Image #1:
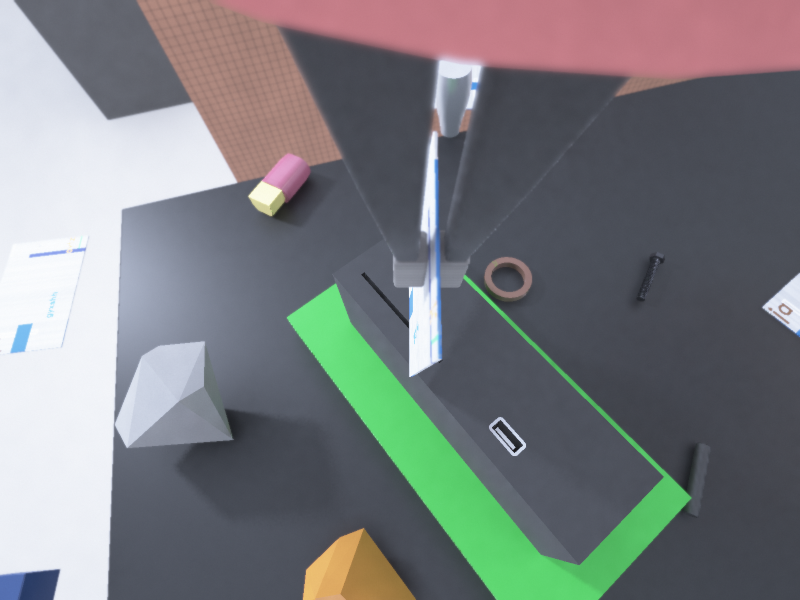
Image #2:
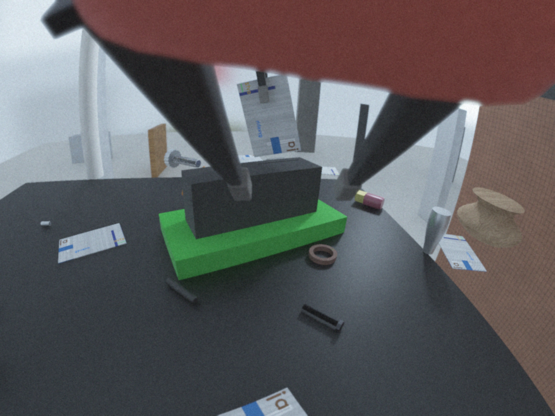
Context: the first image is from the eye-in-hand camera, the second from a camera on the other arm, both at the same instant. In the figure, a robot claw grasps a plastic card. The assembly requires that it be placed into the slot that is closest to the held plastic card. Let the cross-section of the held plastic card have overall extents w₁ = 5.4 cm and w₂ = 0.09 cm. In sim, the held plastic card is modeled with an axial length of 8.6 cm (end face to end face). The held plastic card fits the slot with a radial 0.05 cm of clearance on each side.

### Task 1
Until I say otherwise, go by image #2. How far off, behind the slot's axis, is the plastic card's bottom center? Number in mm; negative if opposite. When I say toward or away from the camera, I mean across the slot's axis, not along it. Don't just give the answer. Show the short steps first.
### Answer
Image #2: bottom at (277, 153), slot at (279, 161)
Image #1: bottom at (410, 310), slot at (399, 315)
Let g be the gap along the axis, d the offset away from image #2's camera, and s the offset to the right in image #2
s ≈ -3.3 mm
In image #2 it looks 8.7 mm out along the axis: 0.96 g + 0.26 d = 8.7
In image #1 it looks 4.5 mm across the axis (right is positive): -1.0 d = 4.5
Solving: g = 10.3 mm, d = -4.5 mm
So: -4.5
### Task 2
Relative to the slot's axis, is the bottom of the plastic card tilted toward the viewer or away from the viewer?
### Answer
Away
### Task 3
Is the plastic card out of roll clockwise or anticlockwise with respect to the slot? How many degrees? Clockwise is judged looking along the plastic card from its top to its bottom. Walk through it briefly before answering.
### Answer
Across its bottom, its midline runs from (255, 157) to (299, 150)
Matched to the slot, that would run from (257, 161) to (295, 147)
So it's rolled about 38° clockwise
So: 38° clockwise
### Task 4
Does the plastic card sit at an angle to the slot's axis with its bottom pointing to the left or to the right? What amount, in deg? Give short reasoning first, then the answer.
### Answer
Bottom at (277, 153)
50 mm back along its center line: (268, 110)
If it were straight, that would be at (280, 109)
The difference has a component of 11.9 px to the left
At about 0.93 px/mm, that's 11.9 / 0.93 = 12.8 mm
Its top leans asin(12.8 / 50) = 15° that way, so its bottom points to the right
So: 15° right
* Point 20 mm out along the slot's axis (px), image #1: (397, 294)
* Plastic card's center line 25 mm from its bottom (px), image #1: (415, 297)
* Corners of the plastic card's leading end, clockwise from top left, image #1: (408, 251), (411, 251), (411, 373), (409, 373)
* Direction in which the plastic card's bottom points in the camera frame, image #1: [-0.05, 0.21, 0.98]
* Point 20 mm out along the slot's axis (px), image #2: (280, 144)
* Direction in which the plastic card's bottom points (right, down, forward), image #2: [0.20, 0.86, 0.48]
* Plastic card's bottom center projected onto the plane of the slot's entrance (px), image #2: (276, 162)
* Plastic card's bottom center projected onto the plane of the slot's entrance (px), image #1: (411, 320)
